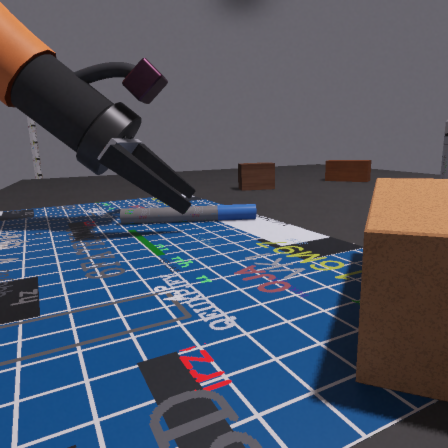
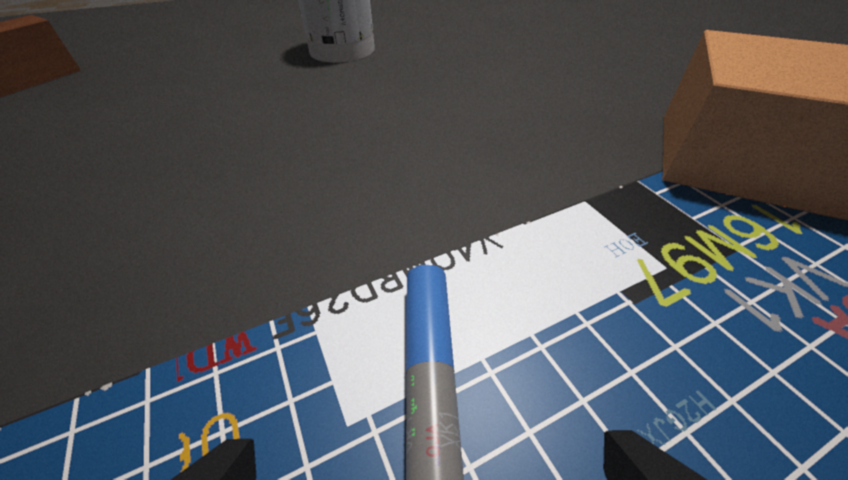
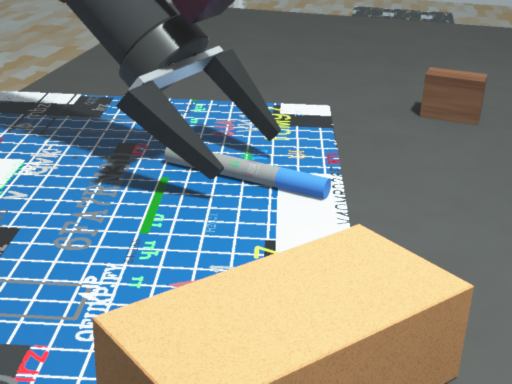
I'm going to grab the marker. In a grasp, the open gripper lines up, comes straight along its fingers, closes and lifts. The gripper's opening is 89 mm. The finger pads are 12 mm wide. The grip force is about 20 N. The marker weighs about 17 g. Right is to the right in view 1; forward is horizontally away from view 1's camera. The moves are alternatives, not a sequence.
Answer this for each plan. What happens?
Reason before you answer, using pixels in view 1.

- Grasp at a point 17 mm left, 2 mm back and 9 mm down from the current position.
Open fingertips: (178, 203) and (170, 219)
Their height above the table: 12 mm
Way in: clear.
The fingers overlap it by 13 mm from their tips.
Width at the pads: 15 mm
Once gripped, the pads press on it about 5° from head-on.
Weight: about 17 g
Center of mass: (189, 213)
The pads can hold that.
Answer: It's held firmly, and lifts cleanly.

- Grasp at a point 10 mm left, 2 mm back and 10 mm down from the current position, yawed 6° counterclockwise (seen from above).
Open fingertips: (180, 204) and (183, 220)
Their height above the table: 11 mm
Way in: clear.
The fingers overlap it by 15 mm from their tips.
Width at the pads: 15 mm
Once gripped, the pads press on it about 5° from head-on.
Weight: about 17 g
Center of mass: (189, 213)
The pads can hold that.
Answer: It's held firmly, and lifts cleanly.

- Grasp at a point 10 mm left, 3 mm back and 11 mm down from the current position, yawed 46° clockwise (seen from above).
Open fingertips: (145, 219) and (211, 206)
Their height above the table: 11 mm
Way in: clear.
The fingers overlap it by 16 mm from their tips.
They meet a corner or a slope.
That's too steep for friction to hold.
Answer: It slips out of the fingers as they lift.

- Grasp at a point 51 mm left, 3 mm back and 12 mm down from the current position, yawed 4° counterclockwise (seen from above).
Open fingertips: (146, 207) and (137, 223)
Their height above the table: 9 mm
Way in: clear.
The fingers overlap it by 18 mm from their tips.
Width at the pads: 15 mm
Once gripped, the pads press on it about 5° from head-on.
Weight: about 17 g
Center of mass: (189, 213)
The pads can hold that.
Answer: It's held firmly, and lifts cleanly.

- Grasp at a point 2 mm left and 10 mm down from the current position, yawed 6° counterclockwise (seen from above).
Open fingertips: (186, 204) and (191, 219)
Their height above the table: 11 mm
Way in: clear.
The fingers overlap it by 15 mm from their tips.
Width at the pads: 15 mm
Once gripped, the pads press on it about 5° from head-on.
Weight: about 17 g
Center of mass: (189, 213)
The pads can hold that.
Answer: It's held firmly, and lifts cleanly.

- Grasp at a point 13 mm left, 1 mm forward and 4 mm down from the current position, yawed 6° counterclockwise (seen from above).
Open fingertips: (177, 198) and (179, 212)
Their height above the table: 17 mm
Way in: clear.
The fingers overlap it by 5 mm from their tips.
They meet a corner or a slope.
That's too steep for friction to hold.
Answer: It slips out of the fingers as they lift.
